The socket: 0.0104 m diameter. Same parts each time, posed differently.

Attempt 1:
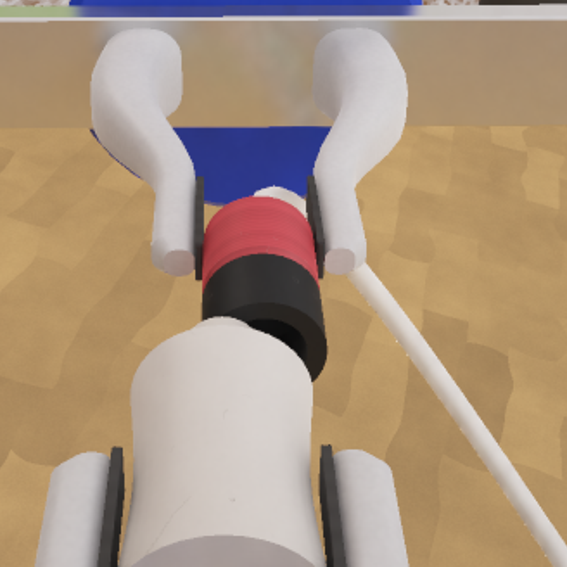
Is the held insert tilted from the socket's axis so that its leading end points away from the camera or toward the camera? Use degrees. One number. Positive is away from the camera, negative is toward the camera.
0.0
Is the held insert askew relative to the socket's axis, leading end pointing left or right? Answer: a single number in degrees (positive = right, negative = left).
0.0
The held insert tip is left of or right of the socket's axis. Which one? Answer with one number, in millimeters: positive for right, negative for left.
-5.0
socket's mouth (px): (264, 353)

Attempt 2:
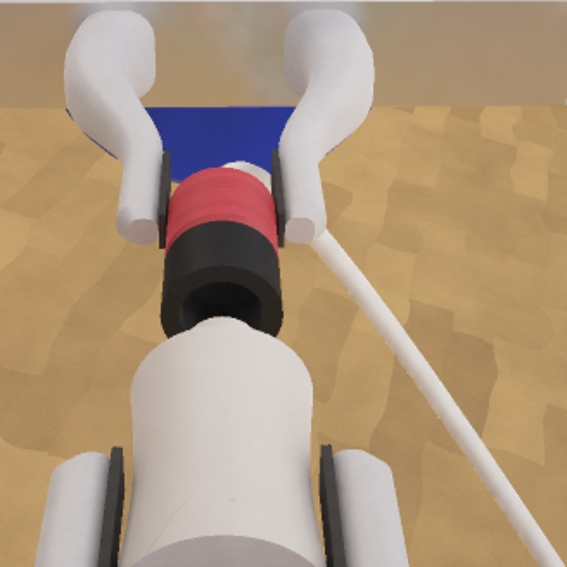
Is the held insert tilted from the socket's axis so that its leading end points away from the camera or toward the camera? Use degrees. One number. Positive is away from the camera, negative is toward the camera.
0.0
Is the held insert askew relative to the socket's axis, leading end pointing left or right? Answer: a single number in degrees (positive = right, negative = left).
0.0
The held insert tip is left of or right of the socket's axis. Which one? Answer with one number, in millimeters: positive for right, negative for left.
0.0
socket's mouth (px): (221, 315)

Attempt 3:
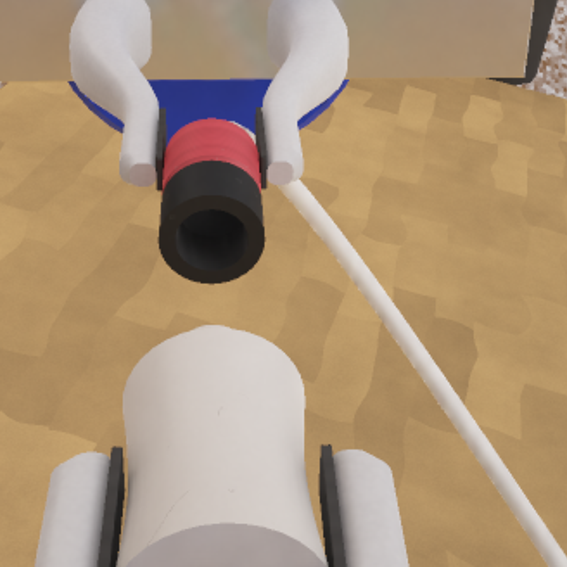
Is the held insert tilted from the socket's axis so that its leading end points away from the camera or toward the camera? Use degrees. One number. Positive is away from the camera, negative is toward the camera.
2.5
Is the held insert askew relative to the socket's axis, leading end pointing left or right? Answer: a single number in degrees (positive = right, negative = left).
-1.5
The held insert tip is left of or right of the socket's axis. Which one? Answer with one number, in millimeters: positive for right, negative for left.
0.0
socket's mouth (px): (211, 240)

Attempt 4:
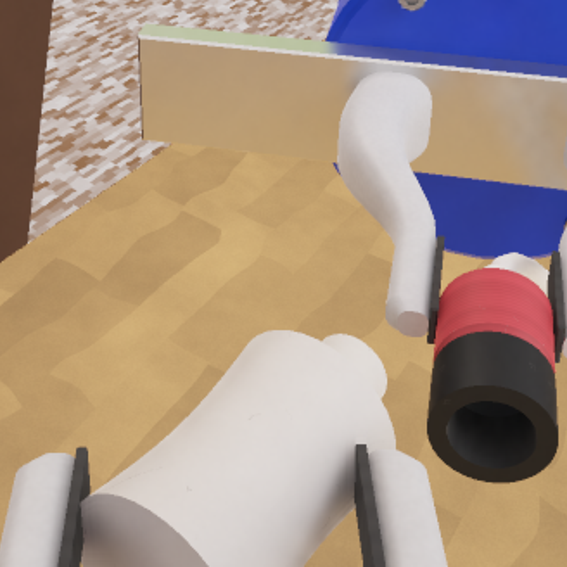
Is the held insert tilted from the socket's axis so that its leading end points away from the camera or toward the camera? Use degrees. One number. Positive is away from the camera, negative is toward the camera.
-0.7
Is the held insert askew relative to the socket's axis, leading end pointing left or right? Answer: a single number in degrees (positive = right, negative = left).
23.4
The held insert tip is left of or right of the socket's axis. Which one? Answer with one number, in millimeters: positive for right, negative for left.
-16.5
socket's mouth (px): (491, 435)

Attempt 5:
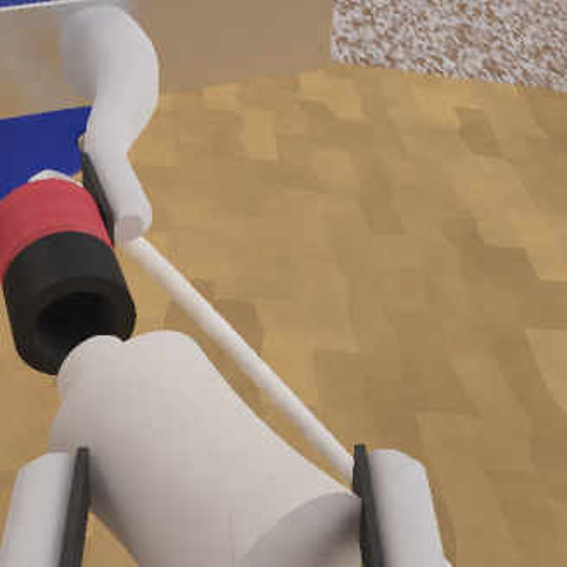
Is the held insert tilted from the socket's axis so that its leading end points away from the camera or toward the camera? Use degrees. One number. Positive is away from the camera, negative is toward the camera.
-4.0
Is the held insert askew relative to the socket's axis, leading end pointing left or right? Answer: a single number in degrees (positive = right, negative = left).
-18.5
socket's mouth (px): (76, 326)

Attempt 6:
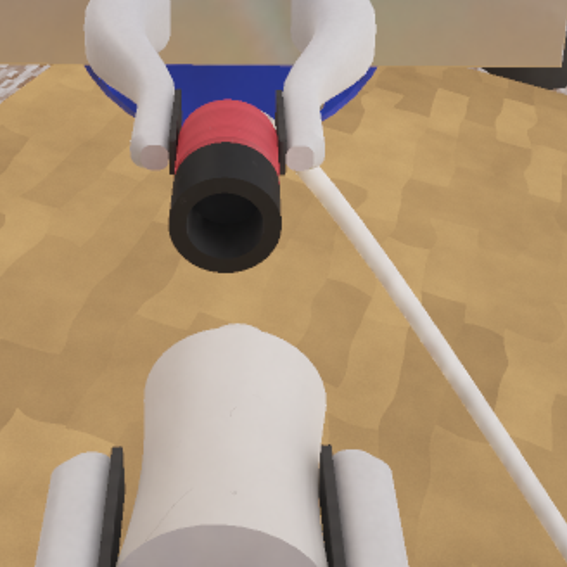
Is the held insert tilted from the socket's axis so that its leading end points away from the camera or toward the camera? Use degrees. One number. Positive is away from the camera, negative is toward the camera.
1.7
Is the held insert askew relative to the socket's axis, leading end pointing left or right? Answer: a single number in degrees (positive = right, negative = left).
2.0
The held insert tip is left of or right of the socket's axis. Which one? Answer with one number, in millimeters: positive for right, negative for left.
2.1
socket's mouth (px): (225, 226)

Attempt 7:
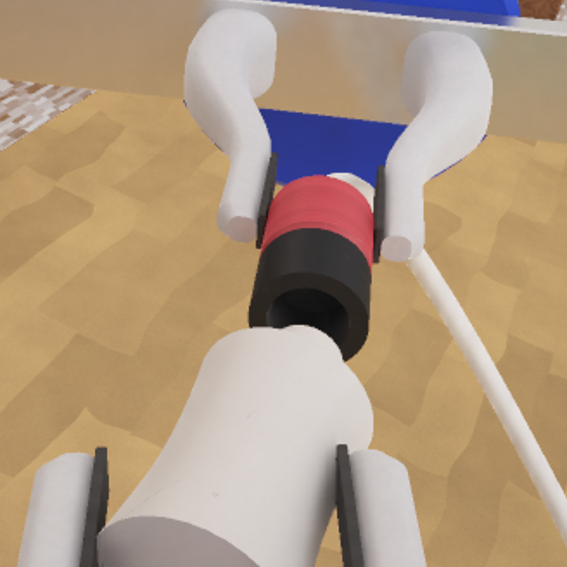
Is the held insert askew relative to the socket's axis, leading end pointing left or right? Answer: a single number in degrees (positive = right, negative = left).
12.7
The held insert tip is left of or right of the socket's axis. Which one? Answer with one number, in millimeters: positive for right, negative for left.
0.4
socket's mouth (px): (308, 322)
